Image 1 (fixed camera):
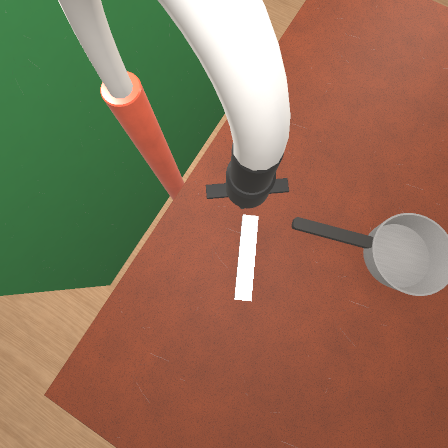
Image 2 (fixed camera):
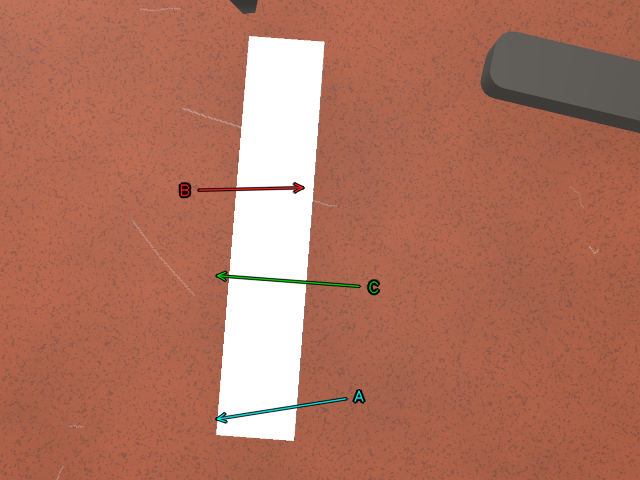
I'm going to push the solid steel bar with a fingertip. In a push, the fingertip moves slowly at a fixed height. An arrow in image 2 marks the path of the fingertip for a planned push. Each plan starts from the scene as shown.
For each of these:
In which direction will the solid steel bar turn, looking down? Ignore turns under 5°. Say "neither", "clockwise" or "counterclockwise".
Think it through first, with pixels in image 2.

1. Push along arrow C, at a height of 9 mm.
Center of mass: (272, 236)
Path: (359, 286) to (217, 275)
Looking along the push, its line passes 18 mm left of the center of mass.
Pushing on the left turns it clockwise.
Answer: clockwise

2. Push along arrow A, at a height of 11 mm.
Center of mass: (272, 236)
Path: (346, 398) to (217, 419)
Looking along the push, its line passes 71 mm left of the center of mass.
Pushing on the left turns it clockwise.
Answer: clockwise
